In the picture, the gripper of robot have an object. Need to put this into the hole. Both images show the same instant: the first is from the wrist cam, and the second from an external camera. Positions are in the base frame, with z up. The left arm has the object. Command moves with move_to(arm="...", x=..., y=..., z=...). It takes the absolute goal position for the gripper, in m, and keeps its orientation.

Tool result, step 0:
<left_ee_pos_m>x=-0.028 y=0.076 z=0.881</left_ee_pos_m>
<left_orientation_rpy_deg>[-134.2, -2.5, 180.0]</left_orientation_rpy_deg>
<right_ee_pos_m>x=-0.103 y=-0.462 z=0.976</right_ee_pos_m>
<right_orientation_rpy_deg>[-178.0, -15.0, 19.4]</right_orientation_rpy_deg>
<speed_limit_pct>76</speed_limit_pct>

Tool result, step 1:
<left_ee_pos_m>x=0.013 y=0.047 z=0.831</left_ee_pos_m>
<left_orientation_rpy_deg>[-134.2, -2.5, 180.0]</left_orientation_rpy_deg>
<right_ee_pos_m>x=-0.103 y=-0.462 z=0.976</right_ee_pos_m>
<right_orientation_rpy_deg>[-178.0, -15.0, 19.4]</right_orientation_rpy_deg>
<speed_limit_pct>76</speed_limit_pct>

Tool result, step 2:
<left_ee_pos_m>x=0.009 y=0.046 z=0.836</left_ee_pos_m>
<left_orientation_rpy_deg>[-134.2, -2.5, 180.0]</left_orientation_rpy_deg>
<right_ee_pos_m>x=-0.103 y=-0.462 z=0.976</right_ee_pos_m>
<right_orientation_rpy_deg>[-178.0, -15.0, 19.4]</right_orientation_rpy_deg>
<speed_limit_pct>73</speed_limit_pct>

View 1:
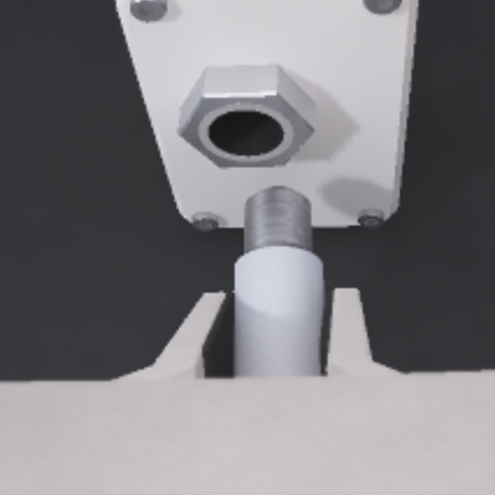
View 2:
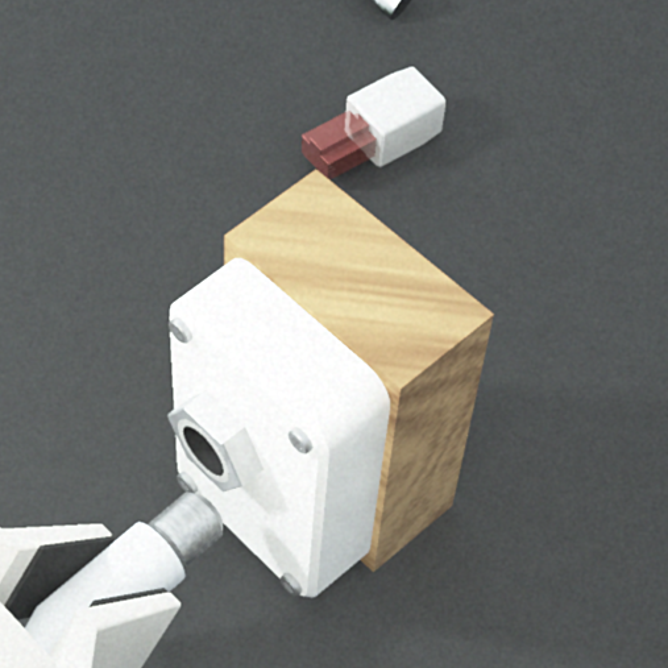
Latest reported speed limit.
73%
